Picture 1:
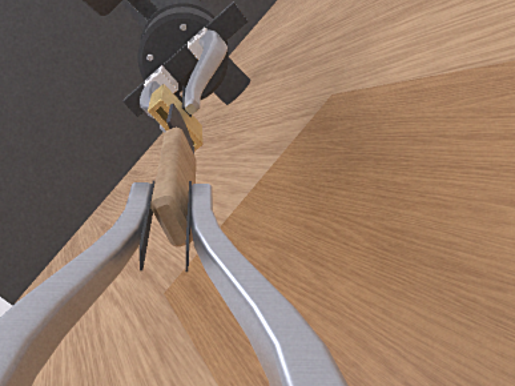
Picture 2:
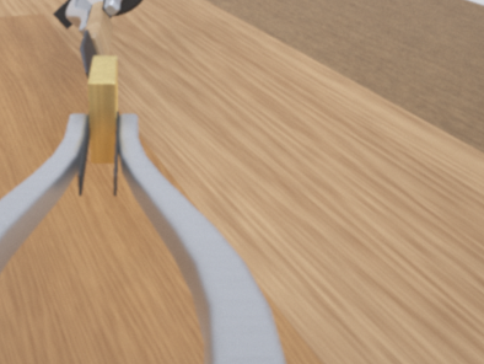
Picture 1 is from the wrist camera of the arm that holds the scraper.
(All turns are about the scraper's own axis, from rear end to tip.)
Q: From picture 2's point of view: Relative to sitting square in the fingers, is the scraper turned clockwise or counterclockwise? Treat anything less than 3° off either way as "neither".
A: clockwise
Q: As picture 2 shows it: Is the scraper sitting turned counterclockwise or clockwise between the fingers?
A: clockwise
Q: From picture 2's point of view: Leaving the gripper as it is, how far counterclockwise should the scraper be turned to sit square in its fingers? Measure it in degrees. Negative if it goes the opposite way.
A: +24
